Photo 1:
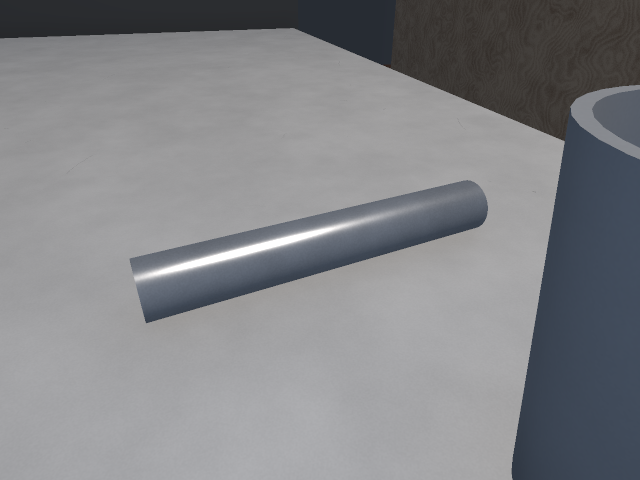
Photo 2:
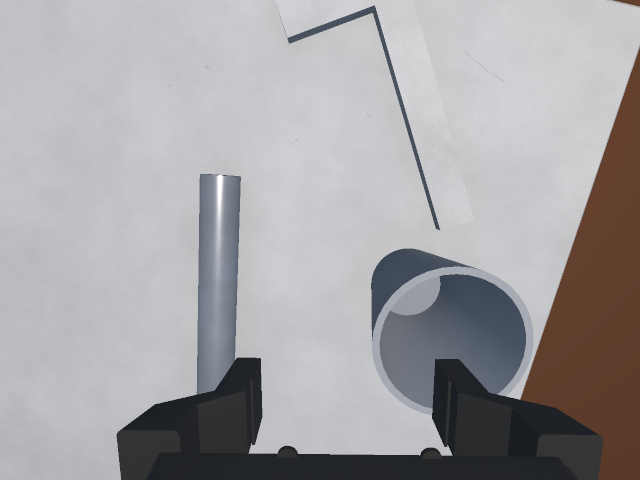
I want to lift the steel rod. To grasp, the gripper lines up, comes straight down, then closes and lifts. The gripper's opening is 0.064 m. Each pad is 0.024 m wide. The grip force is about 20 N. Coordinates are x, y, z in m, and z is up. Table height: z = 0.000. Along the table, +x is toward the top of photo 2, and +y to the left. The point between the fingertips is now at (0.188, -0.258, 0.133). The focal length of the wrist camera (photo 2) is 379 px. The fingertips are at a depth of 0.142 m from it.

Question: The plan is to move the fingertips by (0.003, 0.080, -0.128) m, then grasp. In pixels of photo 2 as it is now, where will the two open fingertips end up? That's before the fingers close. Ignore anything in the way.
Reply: (179, 282) and (269, 282)

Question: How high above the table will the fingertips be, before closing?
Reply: 0.006 m

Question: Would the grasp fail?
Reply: No

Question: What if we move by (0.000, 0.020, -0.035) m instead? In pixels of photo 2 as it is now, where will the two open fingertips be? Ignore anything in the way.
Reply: (230, 345) and (368, 346)

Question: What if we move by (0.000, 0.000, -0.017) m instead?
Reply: (268, 365) and (422, 366)
